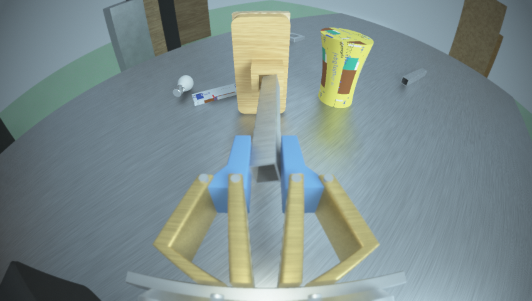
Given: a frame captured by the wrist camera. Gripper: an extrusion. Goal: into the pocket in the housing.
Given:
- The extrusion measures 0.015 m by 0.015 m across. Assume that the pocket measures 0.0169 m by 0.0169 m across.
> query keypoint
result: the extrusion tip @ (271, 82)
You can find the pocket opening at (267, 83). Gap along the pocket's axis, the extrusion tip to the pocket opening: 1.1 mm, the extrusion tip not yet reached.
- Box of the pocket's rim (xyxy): [258, 75, 276, 90]
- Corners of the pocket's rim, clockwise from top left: (258, 75), (276, 75), (275, 90), (259, 90)
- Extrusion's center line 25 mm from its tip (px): (270, 92)
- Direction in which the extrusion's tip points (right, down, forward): [0.04, -0.65, 0.76]
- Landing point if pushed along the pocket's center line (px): (271, 81)

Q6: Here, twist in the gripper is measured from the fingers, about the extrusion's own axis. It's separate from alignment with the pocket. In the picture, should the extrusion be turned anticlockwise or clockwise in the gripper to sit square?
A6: clockwise

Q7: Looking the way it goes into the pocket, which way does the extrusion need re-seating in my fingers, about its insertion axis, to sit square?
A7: Clockwise

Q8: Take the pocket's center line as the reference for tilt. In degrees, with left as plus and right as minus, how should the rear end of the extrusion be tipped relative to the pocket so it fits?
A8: -2°

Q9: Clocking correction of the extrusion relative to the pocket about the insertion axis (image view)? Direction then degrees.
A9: CW 13 deg

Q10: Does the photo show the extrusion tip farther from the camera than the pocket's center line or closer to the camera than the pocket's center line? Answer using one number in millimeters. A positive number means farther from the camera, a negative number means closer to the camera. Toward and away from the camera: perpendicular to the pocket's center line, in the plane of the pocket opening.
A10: -2

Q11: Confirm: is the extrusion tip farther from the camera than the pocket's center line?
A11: No

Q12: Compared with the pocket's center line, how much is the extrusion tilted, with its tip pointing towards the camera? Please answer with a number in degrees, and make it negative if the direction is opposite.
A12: -6

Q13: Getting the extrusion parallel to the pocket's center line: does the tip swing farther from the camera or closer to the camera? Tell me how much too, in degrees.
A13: 6 degrees closer
